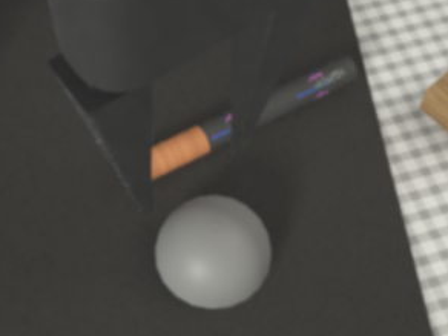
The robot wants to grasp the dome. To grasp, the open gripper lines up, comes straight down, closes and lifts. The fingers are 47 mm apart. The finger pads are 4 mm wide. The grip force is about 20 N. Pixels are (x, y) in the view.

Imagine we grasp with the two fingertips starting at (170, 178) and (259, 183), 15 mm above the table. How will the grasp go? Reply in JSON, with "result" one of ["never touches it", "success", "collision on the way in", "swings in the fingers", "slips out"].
{"result": "never touches it"}
